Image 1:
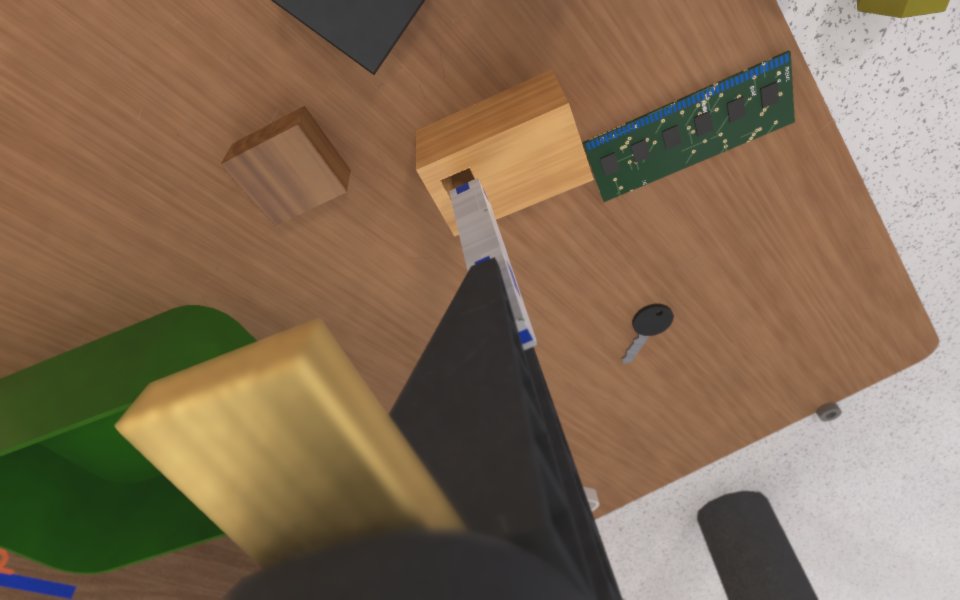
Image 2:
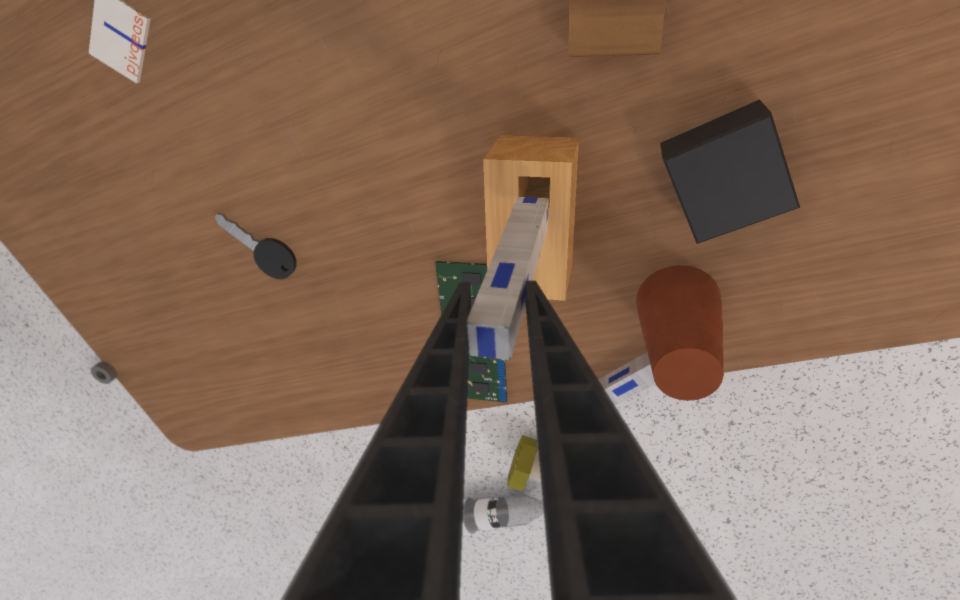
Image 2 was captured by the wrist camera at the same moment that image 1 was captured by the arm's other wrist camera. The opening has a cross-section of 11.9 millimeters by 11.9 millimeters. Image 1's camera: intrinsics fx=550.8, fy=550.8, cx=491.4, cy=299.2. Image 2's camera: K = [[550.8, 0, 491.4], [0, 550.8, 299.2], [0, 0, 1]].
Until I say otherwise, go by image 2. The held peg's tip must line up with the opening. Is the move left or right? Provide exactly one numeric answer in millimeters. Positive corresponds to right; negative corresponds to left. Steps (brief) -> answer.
Tip at [533, 211], opening at [533, 192]
Gap along the axis ≈ 11.2 mm
Pushed straight in, it lands at [537, 200]
Its miss has a component of 6.0 px right
Scale that way ≈ 2.6 px/mm
Offset = 6.0 / 2.6 = 2.3 mm
Answer: -2.3
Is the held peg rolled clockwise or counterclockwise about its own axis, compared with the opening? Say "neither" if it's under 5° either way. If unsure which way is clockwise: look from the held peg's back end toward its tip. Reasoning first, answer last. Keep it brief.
Across its tip, its midline runs from [517, 210] to [548, 212]
Matched to the opening, that would run from [517, 210] to [548, 212]
So it's rolled about 0°
Answer: neither
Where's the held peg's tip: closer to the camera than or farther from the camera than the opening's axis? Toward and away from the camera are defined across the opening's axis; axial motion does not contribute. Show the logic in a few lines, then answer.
Image 2: tip at [533, 211], opening at [533, 192]
Image 1: tip at [469, 196], opening at [461, 187]
Let g be the gap along the axis, d the offset away from image 2's camera, and s the offset to the right in image 2
s ≈ 2.3 mm
In image 2 it looks 6.5 mm out along the axis: 0.38 g + 0.93 d - 0.01 s = 6.5
In image 1 it looks 3.6 mm out along the axis: 0.5 g + 0.01 d - 0.86 s = 3.6
Solving: g = 11.1 mm, d = 2.5 mm
Answer: farther
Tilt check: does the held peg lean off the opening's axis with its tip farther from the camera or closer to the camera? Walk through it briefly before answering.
If it were straight, the held peg would be seen about 24° from end-on
It's seen about 28° from end-on
Its back end leans 28 - 24 = 4° farther from the camera, so its tip points closer to the camera
Answer: closer
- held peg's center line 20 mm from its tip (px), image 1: [478, 226]
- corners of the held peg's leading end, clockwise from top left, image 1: [448, 190], [477, 177], [489, 202], [462, 215]
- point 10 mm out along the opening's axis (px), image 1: [463, 201]
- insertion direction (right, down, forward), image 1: [-0.10, -0.66, 0.74]
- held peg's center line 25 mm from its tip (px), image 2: [521, 245]
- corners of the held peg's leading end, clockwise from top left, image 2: [517, 196], [548, 197], [548, 225], [518, 224]
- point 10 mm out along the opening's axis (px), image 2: [530, 201]
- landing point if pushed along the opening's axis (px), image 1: [467, 181]
